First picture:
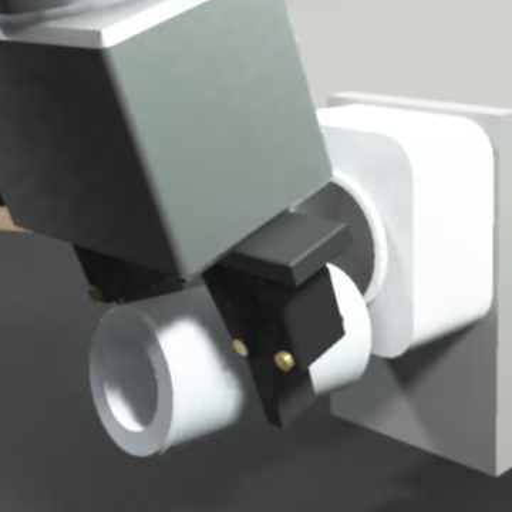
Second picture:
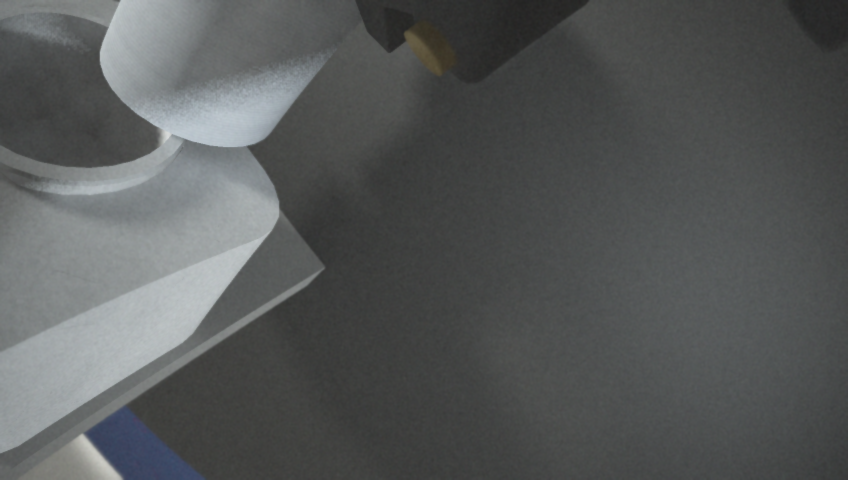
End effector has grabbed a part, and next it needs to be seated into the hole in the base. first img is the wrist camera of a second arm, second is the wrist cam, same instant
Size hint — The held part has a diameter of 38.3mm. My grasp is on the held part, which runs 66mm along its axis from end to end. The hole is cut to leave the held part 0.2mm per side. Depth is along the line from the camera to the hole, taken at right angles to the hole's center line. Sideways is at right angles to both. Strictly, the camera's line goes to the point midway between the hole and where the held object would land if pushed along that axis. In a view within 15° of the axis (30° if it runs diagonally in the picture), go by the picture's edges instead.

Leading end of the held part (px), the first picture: (323, 326)
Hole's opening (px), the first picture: (326, 244)
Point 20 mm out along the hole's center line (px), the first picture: (274, 259)
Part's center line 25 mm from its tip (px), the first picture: (258, 345)
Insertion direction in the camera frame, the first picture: [0.63, -0.10, 0.77]
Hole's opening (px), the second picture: (73, 74)
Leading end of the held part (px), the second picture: (193, 75)
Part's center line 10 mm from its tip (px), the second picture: (219, 32)
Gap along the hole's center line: 1 mm
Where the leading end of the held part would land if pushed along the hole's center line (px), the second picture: (190, 80)
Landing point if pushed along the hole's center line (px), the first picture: (326, 325)
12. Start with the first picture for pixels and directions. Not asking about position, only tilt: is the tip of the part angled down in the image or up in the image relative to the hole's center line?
Down
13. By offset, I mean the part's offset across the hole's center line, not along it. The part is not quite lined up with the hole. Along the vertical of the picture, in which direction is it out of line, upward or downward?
Downward
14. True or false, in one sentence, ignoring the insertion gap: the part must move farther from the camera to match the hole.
False, it must not move farther from the camera.
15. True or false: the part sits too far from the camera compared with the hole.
True
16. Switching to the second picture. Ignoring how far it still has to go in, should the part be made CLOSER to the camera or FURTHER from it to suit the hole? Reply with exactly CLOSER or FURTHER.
CLOSER
